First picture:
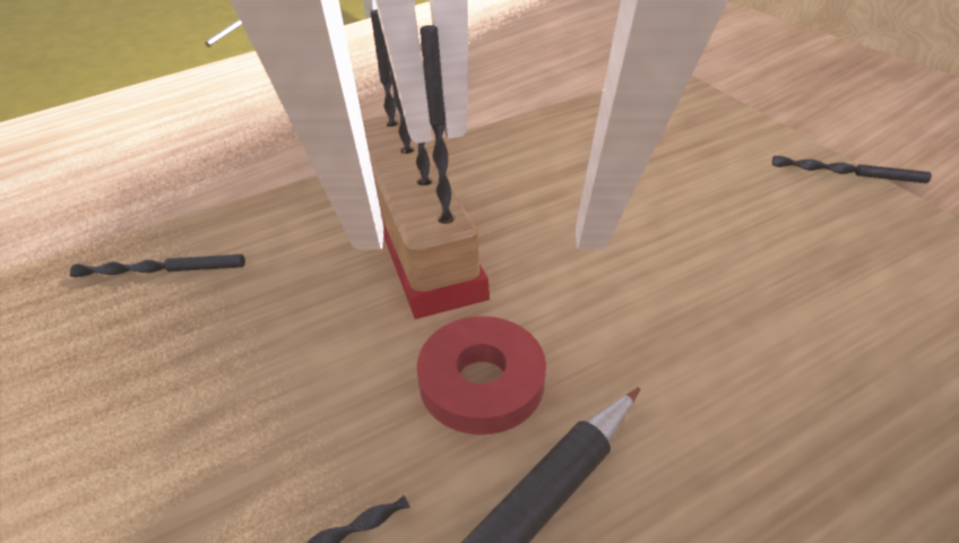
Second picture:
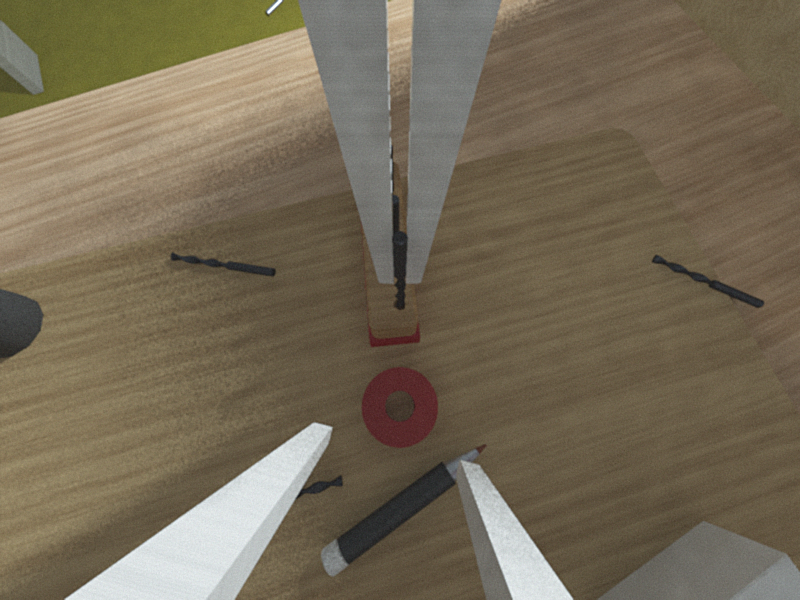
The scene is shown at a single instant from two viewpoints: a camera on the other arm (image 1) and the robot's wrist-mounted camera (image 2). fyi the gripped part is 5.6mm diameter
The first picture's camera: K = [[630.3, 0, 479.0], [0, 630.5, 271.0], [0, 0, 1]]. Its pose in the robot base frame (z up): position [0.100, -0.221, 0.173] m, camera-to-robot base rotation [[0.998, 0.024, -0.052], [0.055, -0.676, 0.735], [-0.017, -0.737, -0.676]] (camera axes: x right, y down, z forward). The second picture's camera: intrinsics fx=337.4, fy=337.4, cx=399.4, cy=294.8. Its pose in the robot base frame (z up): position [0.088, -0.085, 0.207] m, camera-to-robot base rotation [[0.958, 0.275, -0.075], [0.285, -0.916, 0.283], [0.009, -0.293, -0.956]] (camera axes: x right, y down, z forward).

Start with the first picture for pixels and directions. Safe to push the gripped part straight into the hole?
Yes. It's lined up and straight, so slide it straight in.
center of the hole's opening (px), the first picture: (446, 218)
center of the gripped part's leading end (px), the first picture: (446, 218)
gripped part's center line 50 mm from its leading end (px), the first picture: (434, 87)
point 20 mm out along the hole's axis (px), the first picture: (441, 170)
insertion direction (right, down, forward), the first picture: [0.05, 0.79, 0.61]
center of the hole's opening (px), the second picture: (399, 304)
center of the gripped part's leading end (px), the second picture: (399, 304)
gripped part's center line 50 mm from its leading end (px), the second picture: (399, 261)
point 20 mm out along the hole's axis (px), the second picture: (399, 290)
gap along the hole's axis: 0.02 cm
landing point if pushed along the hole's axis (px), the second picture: (399, 304)
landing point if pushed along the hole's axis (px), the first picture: (446, 218)
